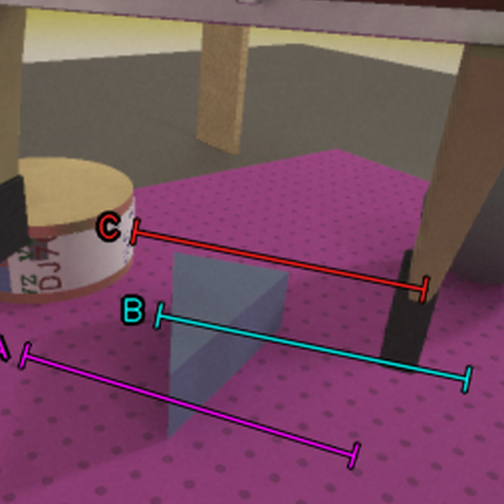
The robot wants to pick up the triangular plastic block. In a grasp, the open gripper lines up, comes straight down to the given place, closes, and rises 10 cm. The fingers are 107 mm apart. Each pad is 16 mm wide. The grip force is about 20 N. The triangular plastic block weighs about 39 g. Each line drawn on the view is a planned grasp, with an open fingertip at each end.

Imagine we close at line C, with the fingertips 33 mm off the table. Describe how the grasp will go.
The fingers miss it, and close on air.
